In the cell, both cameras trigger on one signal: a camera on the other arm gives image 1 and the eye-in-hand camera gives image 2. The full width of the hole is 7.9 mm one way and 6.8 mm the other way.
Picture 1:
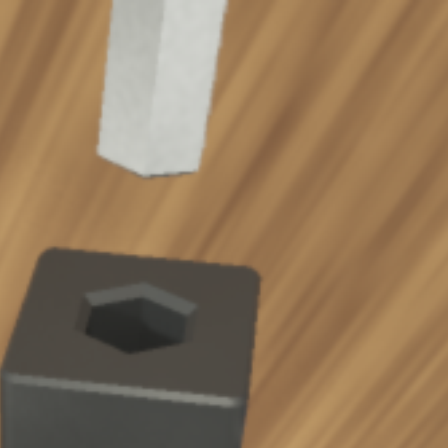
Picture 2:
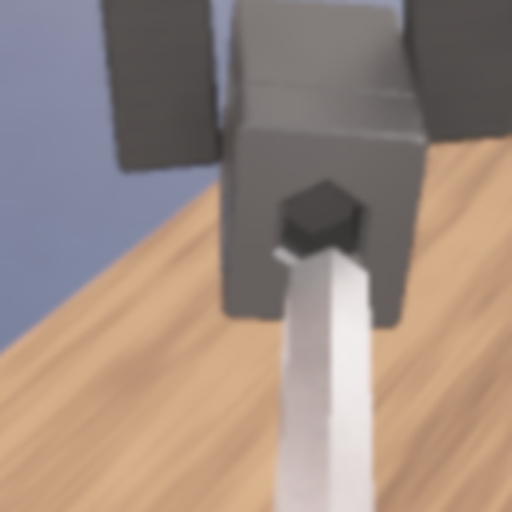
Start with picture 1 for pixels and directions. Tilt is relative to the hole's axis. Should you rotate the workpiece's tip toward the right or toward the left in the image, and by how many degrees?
Toward the right, 3°
